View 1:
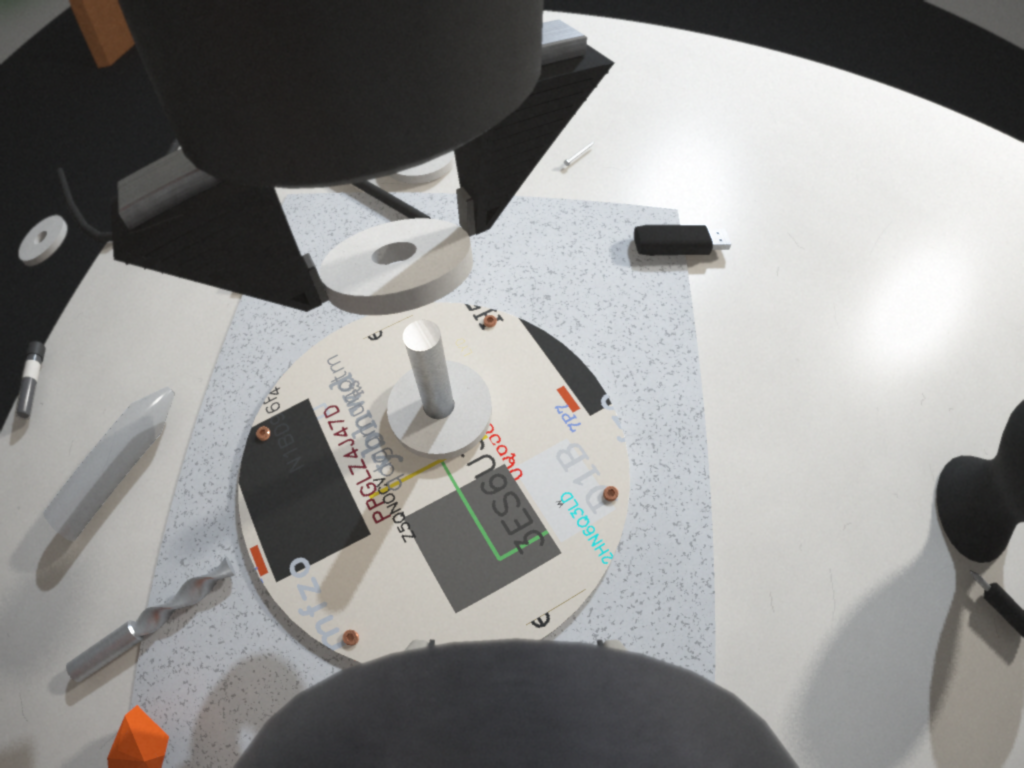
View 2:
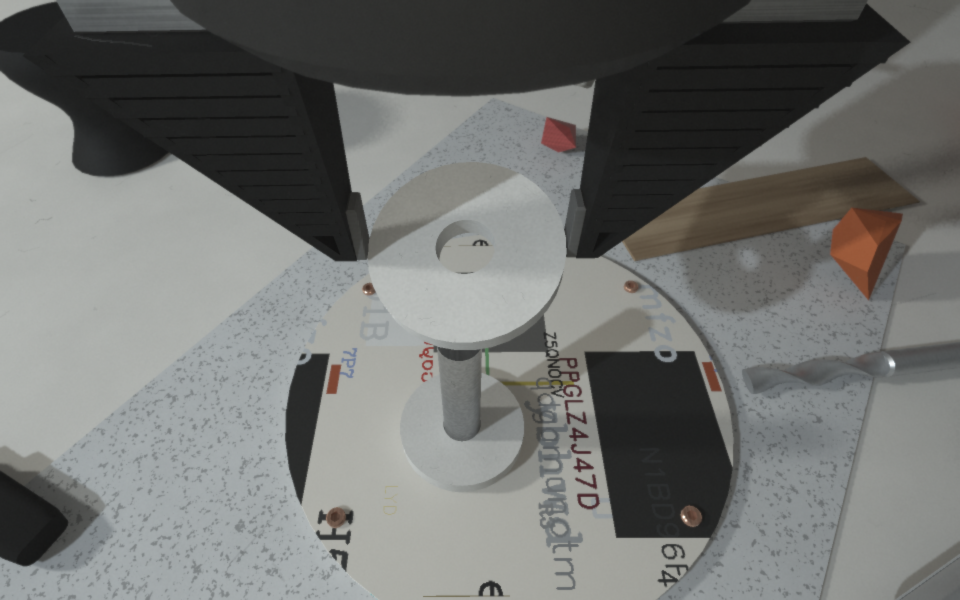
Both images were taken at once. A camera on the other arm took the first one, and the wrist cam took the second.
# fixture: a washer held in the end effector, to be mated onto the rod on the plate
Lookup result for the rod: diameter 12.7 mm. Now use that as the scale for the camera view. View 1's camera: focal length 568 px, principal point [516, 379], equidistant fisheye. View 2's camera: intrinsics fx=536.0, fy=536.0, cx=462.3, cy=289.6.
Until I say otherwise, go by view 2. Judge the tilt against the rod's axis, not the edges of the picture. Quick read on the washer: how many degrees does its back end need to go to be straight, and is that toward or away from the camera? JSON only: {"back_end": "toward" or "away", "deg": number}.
{"back_end": "away", "deg": 18}
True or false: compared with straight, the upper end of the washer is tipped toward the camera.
True
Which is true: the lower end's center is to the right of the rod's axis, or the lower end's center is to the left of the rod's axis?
right
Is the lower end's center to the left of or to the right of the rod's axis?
right
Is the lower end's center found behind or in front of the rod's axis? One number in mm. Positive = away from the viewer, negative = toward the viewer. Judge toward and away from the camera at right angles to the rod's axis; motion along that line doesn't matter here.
-0.1
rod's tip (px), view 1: [421, 334]
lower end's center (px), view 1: [398, 272]
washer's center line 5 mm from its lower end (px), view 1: [394, 257]
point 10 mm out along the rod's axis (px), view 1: [417, 317]
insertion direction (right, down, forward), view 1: [0.00, 0.50, 0.87]
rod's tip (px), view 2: [459, 341]
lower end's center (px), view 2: [467, 258]
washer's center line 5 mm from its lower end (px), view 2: [465, 249]
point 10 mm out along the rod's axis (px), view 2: [458, 320]
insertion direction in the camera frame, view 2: [0.01, 0.64, 0.77]
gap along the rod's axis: 33.8 mm
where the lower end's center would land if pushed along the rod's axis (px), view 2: [468, 341]
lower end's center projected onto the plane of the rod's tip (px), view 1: [414, 338]
